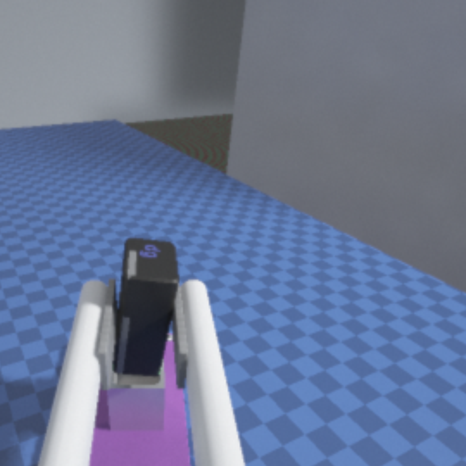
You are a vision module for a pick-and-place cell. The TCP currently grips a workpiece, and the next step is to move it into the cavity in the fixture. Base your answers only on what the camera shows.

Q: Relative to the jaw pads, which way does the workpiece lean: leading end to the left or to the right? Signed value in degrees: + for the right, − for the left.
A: -7
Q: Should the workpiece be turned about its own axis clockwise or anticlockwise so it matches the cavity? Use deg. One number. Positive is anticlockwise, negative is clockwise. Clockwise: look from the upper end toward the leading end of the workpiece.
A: 0
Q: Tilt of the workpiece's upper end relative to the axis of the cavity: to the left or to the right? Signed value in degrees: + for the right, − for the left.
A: 7
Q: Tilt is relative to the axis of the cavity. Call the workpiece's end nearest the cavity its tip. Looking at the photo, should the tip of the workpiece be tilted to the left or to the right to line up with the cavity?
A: To the right.
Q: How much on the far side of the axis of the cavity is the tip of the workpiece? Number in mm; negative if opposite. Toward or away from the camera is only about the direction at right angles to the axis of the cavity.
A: -5
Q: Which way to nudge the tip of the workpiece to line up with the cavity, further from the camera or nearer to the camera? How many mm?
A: Further, 5 mm
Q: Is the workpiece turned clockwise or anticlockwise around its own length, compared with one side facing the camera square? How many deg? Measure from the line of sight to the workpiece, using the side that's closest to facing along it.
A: Anticlockwise, 5 degrees
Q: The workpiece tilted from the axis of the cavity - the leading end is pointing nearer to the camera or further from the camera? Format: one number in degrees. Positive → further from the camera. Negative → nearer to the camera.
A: 1
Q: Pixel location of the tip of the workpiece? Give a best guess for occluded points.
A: [136, 351]
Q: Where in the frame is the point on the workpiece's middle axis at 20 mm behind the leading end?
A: [143, 309]
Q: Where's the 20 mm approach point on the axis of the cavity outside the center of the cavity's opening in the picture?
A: [136, 320]
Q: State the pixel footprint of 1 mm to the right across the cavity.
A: 2.5
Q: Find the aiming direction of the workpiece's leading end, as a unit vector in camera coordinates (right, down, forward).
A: [-0.14, 0.81, 0.57]
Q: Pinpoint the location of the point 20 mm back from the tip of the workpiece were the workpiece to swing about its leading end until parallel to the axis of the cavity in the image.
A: [135, 308]
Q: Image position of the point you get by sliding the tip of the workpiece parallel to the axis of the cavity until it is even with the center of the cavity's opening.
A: [137, 369]
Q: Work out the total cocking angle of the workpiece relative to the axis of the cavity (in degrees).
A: 7 degrees
